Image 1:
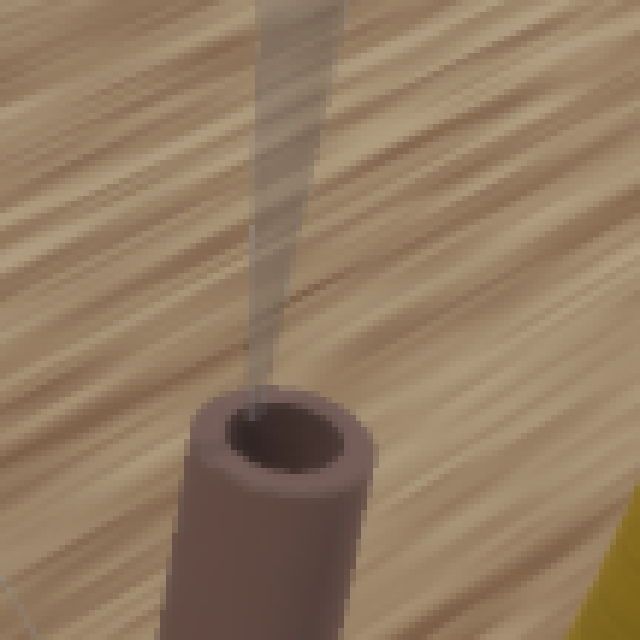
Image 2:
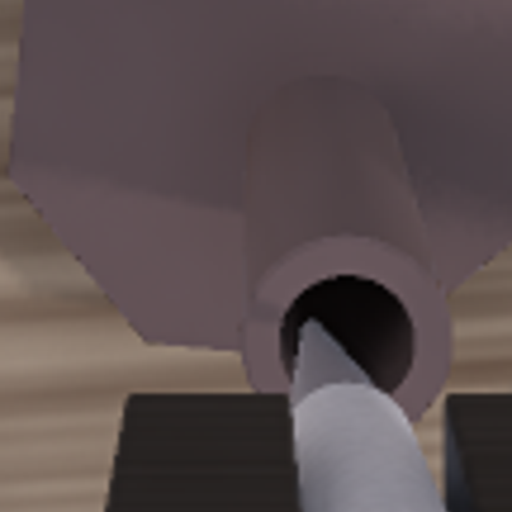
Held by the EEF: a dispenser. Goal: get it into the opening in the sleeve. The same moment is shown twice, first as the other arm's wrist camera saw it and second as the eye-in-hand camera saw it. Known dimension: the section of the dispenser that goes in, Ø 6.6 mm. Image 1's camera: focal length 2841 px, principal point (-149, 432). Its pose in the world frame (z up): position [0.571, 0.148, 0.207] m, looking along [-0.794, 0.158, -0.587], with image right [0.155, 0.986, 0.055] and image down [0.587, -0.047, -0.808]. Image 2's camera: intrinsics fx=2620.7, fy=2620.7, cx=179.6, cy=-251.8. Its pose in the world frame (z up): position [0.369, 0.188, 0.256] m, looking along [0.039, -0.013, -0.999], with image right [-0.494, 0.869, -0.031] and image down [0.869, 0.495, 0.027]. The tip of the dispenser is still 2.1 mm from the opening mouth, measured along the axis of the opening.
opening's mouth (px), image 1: (283, 437)
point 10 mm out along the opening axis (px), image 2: (352, 383)
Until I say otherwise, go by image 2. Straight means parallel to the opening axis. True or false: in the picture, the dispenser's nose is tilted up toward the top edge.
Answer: False
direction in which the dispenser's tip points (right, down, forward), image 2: [0.00, 0.05, 1.00]
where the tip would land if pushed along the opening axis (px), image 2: (311, 322)
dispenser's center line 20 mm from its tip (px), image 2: (329, 389)
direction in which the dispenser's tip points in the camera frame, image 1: [-0.03, 0.85, 0.52]
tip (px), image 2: (311, 330)
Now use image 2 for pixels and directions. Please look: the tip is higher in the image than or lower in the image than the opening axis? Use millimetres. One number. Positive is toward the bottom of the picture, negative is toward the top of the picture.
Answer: -1
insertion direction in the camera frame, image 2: [0.03, -0.03, 1.00]
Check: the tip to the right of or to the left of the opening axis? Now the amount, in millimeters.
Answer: 2 mm left
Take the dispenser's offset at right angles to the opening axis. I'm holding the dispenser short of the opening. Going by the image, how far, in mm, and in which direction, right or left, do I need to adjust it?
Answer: 2 mm, right
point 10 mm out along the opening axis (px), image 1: (303, 327)
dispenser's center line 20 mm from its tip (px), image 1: (281, 178)
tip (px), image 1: (253, 416)
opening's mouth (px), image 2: (347, 343)
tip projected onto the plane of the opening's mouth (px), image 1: (249, 438)
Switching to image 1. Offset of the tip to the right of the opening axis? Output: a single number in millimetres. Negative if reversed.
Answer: -3
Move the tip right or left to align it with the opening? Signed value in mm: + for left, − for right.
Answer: -3
